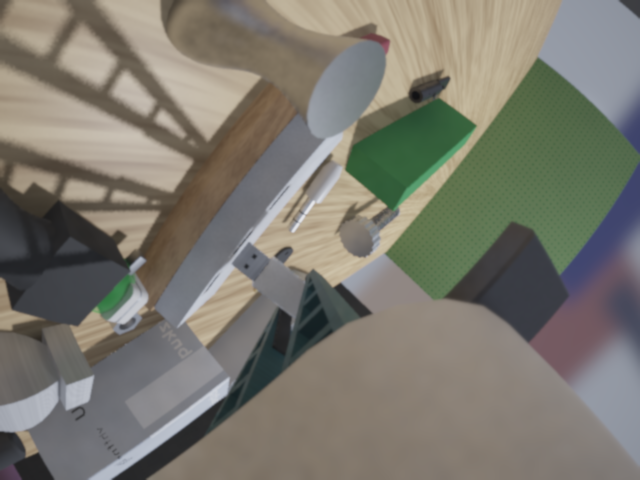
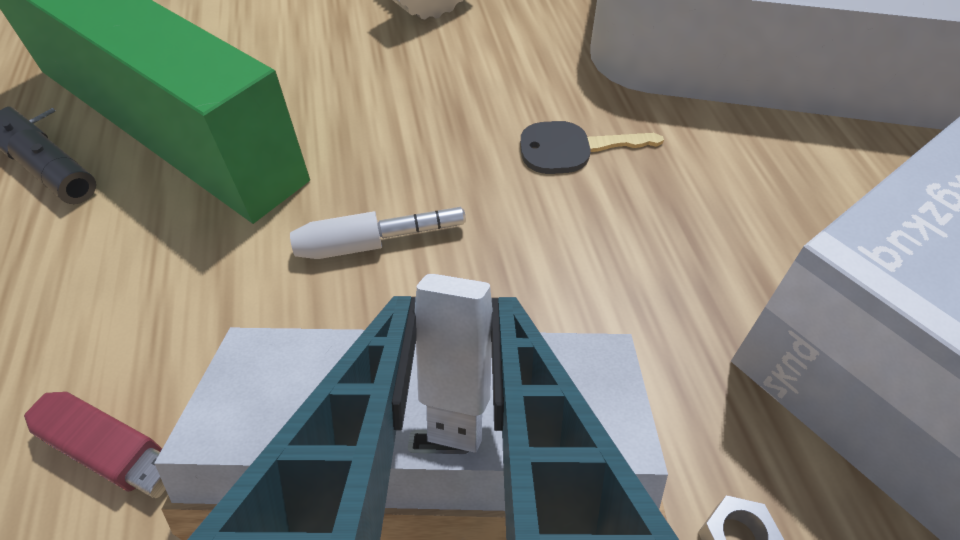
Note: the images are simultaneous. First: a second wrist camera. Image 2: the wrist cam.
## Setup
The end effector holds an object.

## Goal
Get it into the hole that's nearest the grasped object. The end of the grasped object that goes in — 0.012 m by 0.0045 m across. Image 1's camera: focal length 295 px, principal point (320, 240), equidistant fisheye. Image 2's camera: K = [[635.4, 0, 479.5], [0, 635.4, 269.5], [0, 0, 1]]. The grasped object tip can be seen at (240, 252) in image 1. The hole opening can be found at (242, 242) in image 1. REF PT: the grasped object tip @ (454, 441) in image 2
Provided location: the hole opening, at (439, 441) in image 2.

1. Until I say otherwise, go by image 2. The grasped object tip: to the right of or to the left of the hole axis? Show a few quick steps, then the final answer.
Leading end at (454, 441), hole at (439, 441)
Gap along the axis ≈ 1.7 mm
Pushed straight in, it lands at (454, 446)
Its miss has a component of 15.0 px to the right
Scale that way ≈ 4.27 px/mm
Offset = 15.0 / 4.27 = 3.5 mm
So: right

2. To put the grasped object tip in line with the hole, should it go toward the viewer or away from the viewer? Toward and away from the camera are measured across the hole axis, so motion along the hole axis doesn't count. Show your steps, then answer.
Image 2: leading end at (454, 441), hole at (439, 441)
Image 1: leading end at (240, 252), hole at (242, 242)
Let g be the gap along the axis, d the offset away from image 2's camera, and s the offset to the right in image 2
s ≈ 3.5 mm
In image 2 it looks -0.2 mm out along the axis: 0.66 g + 0.75 d - 0.01 s = -0.2
In image 1 it looks 1.7 mm out along the axis: 0.99 g + 0.1 d + 0.05 s = 1.7
Solving: g = 1.7 mm, d = -1.7 mm
So: away

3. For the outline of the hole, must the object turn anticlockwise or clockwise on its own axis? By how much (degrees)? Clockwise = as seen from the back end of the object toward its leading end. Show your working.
Across its leading end, its midline runs from (430, 435) to (479, 447)
Matched to the hole, that would run from (428, 440) to (480, 442)
So it's rolled about 16° clockwise
So: anticlockwise, 16 degrees

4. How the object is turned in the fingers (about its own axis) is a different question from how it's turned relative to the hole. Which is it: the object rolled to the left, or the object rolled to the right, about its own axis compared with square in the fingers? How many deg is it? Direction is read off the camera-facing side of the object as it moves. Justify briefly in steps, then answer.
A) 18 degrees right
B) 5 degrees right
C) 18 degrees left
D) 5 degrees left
Across its leading end, its midline runs from (430, 435) to (479, 447)
Square in the fingers, that would run from (428, 441) to (480, 441)
So it's rolled about 18° to the left
So: C

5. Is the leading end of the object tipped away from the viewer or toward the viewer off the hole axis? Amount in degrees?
toward, 7 degrees

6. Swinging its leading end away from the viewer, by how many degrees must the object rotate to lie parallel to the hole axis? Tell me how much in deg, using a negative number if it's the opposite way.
+7

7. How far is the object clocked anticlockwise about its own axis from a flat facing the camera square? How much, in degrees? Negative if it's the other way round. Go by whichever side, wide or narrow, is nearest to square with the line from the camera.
-20

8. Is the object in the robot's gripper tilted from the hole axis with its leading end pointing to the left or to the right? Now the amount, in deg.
left, 1 degree

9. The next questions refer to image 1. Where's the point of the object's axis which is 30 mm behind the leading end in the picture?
(294, 295)

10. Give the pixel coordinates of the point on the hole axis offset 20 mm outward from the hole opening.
(279, 273)

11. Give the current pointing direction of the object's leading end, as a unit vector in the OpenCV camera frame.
[-0.75, -0.63, -0.19]

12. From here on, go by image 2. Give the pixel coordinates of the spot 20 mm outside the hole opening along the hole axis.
(436, 379)

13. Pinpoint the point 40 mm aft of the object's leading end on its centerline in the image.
(453, 291)

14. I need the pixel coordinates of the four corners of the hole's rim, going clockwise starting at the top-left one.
(414, 433), (466, 434), (465, 450), (412, 449)

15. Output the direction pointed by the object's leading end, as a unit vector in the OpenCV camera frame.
[-0.01, 0.89, 0.46]

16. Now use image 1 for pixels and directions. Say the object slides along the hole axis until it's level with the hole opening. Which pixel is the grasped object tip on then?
(237, 249)

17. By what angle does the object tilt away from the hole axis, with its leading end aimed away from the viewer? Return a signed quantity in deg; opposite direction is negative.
-7

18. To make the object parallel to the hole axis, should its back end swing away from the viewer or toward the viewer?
toward
